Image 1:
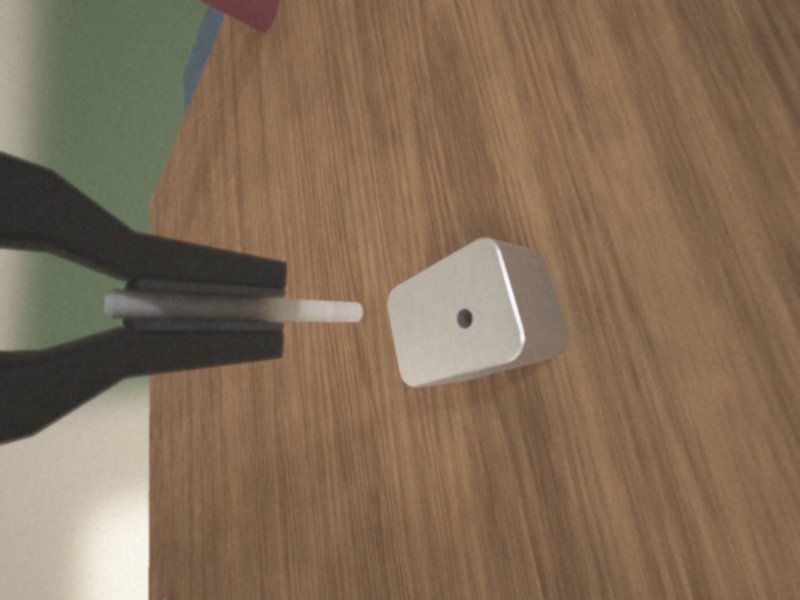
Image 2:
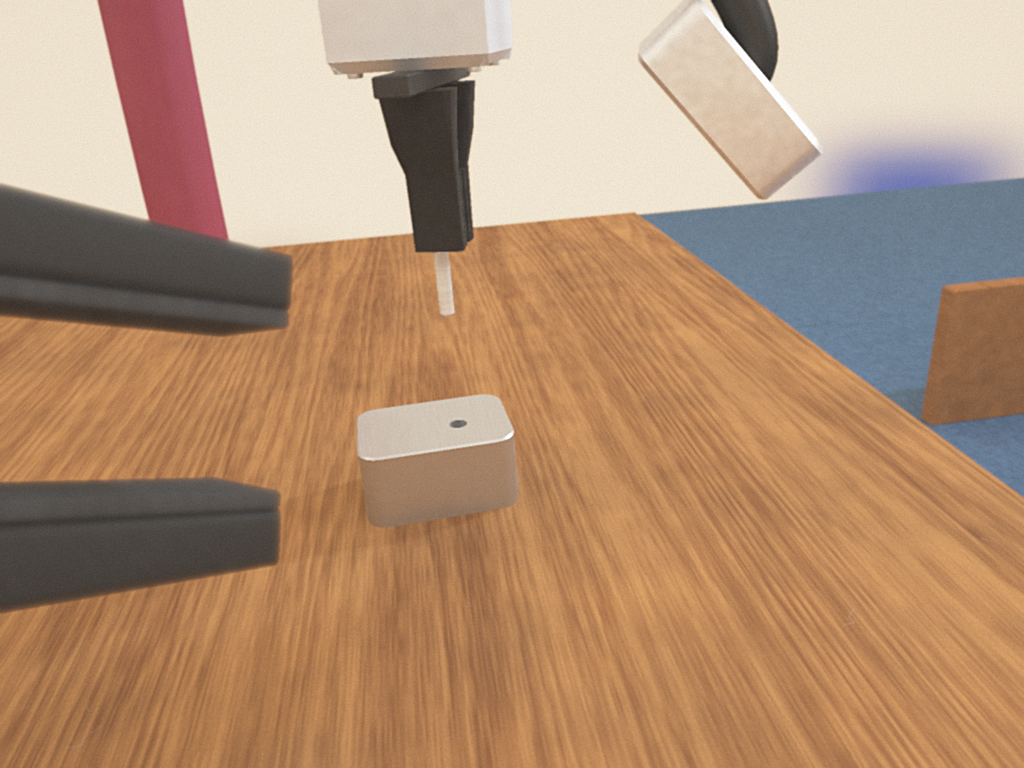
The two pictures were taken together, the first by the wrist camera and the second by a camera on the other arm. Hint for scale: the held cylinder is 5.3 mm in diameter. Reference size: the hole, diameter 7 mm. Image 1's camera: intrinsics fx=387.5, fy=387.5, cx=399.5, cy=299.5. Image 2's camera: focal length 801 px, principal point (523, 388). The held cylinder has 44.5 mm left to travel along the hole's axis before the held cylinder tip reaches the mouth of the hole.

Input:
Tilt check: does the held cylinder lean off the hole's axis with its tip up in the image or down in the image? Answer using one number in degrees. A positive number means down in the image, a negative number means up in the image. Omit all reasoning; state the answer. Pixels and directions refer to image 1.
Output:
0
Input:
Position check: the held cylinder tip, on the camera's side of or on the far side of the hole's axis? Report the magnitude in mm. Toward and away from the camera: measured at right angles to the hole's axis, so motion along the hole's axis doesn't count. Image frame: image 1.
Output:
0 mm
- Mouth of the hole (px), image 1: (464, 318)
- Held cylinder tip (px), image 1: (359, 312)
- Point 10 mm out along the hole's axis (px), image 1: (445, 318)
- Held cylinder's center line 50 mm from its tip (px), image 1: (138, 304)
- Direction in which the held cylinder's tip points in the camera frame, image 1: [0.75, 0.05, 0.66]
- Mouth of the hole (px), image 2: (458, 423)
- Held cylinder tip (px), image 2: (447, 314)
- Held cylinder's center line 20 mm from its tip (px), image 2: (441, 261)
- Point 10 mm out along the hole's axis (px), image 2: (455, 400)
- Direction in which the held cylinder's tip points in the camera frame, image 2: [0.06, 0.91, 0.41]
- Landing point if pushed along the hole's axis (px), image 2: (458, 422)
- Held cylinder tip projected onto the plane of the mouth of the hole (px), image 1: (464, 316)
